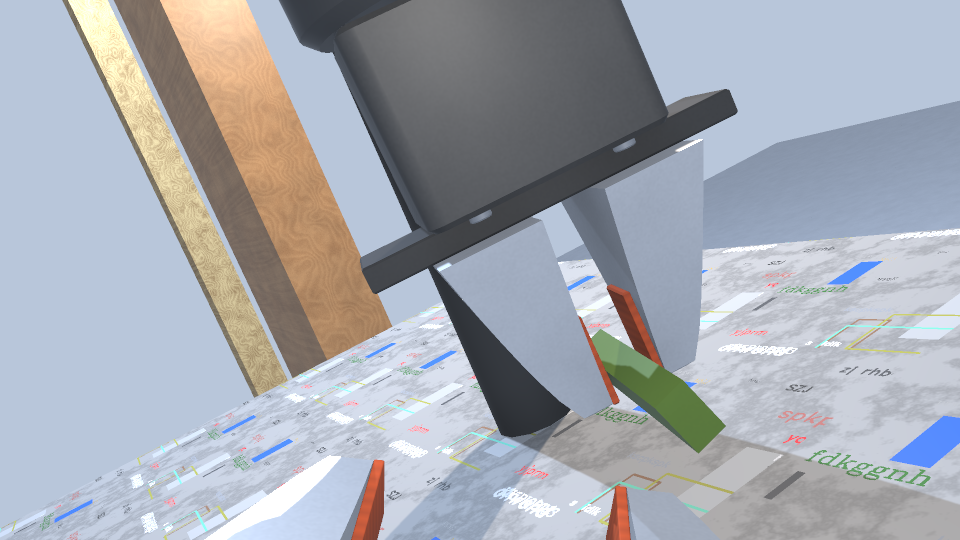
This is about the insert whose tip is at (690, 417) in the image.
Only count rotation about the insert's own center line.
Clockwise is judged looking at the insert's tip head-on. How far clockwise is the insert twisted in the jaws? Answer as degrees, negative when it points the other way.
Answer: -18

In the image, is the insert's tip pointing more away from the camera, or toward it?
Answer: toward

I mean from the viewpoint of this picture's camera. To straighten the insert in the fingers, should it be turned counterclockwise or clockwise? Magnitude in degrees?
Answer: clockwise, 18°

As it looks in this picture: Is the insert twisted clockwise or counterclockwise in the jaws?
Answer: counterclockwise
